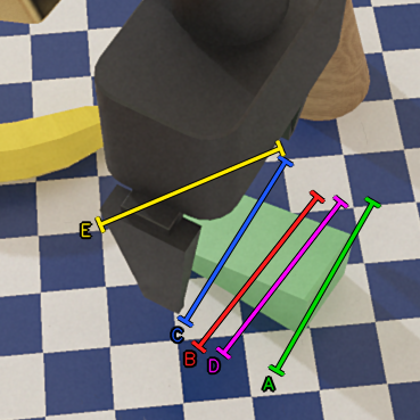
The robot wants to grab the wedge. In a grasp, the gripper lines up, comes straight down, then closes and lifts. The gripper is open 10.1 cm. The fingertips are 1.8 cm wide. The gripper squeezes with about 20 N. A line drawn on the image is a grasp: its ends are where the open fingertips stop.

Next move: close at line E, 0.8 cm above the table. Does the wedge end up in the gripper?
No.
